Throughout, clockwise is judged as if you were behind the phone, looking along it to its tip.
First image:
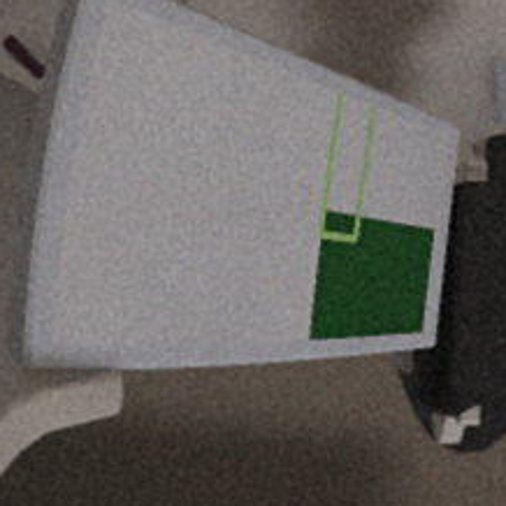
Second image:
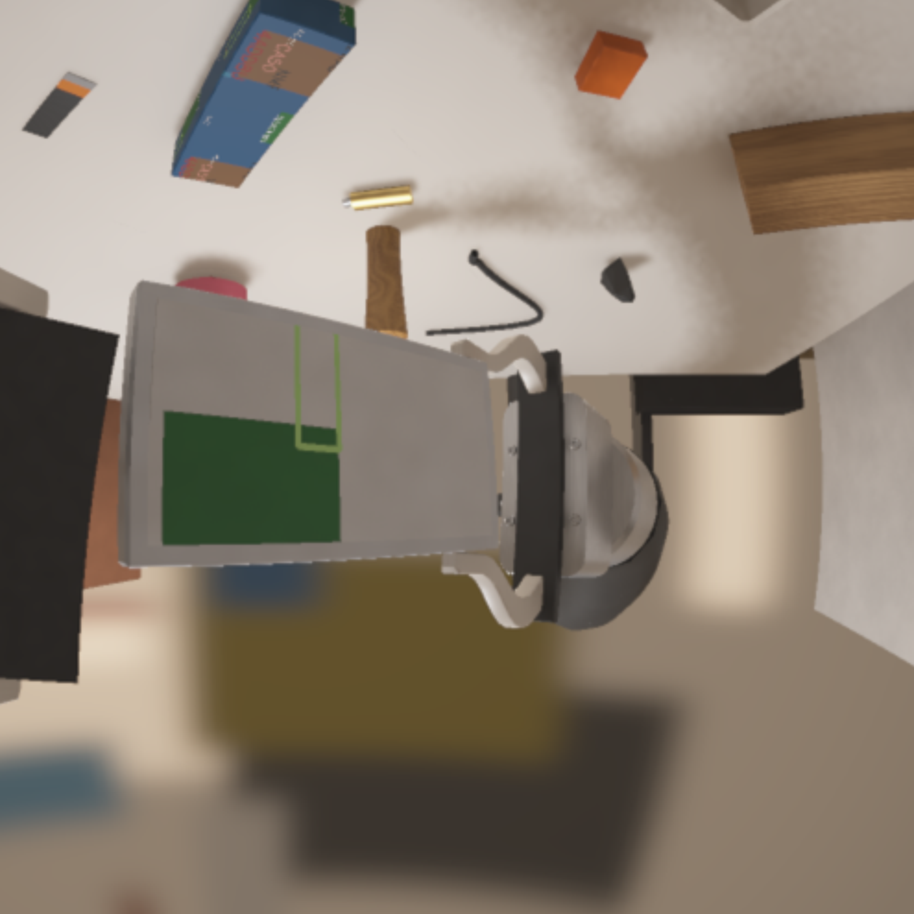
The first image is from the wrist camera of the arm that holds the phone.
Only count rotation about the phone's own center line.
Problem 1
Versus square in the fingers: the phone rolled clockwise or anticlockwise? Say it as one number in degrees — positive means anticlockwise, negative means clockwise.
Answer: -1
